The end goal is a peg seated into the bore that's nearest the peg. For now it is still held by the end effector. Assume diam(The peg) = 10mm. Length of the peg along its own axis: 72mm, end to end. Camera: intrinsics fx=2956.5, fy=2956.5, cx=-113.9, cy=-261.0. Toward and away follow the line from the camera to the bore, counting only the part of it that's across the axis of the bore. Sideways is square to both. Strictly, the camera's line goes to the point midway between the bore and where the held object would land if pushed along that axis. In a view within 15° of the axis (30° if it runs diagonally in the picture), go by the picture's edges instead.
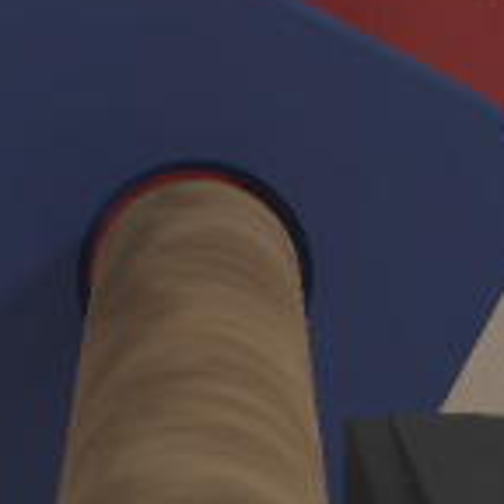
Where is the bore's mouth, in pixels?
x=194, y=277

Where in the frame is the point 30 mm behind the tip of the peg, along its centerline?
x=193, y=473

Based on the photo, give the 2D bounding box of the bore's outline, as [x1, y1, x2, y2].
[91, 174, 298, 379]

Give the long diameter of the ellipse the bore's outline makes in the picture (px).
208 px

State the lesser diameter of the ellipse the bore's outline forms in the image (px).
203 px

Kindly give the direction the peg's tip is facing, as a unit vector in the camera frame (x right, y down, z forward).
[0.11, -0.07, 0.99]

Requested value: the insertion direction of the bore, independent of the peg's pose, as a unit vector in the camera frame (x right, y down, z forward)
[-0.01, -0.06, 1.00]

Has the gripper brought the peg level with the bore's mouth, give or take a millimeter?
Yes

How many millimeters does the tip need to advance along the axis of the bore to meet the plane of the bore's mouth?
1.0 mm

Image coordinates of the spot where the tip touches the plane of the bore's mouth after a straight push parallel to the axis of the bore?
x=194, y=276

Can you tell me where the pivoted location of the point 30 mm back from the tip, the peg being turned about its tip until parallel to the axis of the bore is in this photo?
x=285, y=469

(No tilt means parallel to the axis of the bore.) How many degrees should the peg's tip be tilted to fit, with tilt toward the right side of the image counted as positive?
-6°

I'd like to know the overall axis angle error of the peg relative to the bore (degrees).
7°
